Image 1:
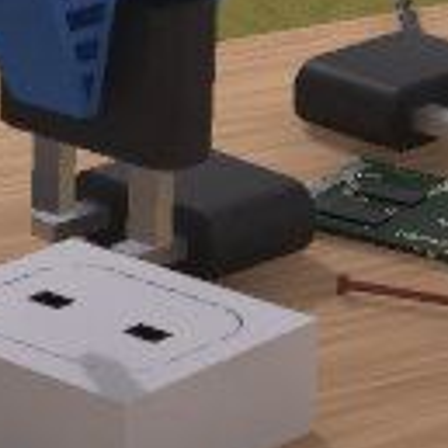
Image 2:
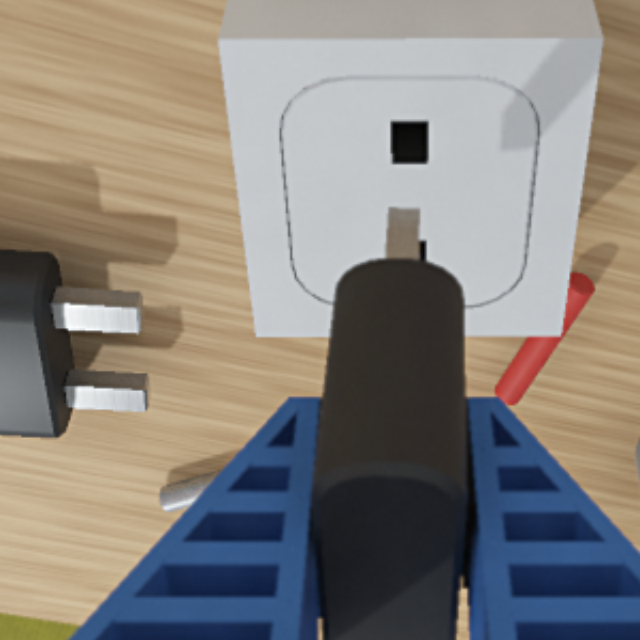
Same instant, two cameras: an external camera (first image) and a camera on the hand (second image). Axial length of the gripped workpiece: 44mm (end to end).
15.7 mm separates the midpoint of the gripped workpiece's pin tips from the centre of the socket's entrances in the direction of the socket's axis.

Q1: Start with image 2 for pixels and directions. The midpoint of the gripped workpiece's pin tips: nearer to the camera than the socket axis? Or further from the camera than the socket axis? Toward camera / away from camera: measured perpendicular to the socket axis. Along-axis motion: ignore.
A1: Further
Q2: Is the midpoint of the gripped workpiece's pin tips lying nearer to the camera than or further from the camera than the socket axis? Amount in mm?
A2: Further, 0.7 mm
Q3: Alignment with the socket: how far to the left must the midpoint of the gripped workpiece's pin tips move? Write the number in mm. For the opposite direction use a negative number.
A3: -0.9
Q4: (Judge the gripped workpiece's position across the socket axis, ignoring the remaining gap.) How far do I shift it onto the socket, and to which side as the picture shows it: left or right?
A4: 0.9 mm to the right
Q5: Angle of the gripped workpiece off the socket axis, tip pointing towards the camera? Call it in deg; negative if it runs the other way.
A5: 0
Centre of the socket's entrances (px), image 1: (98, 316)
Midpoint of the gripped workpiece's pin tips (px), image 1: (100, 227)
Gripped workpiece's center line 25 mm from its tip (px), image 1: (105, 84)
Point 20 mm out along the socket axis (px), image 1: (99, 205)
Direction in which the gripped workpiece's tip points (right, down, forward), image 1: [-0.04, 0.97, 0.25]
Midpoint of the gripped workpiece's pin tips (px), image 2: (403, 284)
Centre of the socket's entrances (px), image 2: (409, 203)
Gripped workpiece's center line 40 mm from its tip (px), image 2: (390, 557)
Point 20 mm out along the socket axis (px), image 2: (410, 304)
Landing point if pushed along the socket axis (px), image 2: (402, 206)
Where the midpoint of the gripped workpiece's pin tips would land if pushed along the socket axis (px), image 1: (99, 313)
